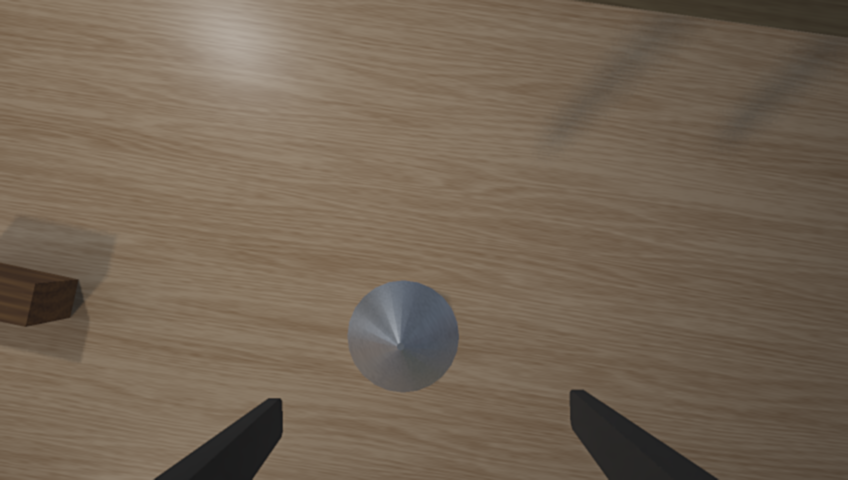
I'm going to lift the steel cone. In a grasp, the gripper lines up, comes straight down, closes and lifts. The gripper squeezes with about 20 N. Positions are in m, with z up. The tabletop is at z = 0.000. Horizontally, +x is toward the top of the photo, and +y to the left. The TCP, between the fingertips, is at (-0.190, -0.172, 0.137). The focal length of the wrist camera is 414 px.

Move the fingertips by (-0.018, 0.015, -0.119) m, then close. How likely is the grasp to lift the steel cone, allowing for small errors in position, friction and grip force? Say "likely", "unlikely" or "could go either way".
unlikely

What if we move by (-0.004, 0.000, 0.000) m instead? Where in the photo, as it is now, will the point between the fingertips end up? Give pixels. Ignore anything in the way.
(425, 421)

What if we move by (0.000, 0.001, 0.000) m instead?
(424, 411)
